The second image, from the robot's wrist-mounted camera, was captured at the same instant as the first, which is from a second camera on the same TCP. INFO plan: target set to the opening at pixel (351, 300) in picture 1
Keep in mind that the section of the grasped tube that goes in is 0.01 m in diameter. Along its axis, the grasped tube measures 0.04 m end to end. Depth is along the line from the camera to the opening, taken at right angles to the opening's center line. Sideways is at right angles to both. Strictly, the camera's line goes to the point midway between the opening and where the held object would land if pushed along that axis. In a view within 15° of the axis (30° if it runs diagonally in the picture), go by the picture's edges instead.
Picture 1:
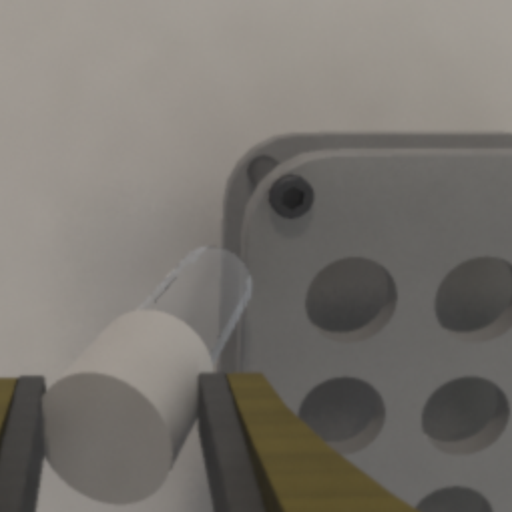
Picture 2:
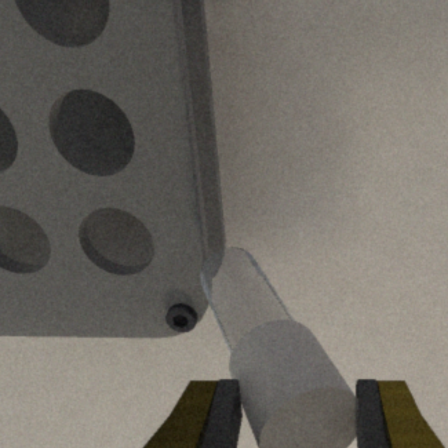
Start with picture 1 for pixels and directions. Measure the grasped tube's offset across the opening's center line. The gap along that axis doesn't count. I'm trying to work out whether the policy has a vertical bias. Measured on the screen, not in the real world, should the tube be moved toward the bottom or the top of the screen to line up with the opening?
Bottom
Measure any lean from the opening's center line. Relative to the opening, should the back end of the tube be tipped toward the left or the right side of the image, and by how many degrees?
Toward the right side, 21 degrees
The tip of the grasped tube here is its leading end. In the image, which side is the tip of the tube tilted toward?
Right
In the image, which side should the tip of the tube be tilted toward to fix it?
Left
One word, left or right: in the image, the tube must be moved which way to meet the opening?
right
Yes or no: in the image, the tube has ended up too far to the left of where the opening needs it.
Yes
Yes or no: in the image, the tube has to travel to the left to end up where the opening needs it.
No
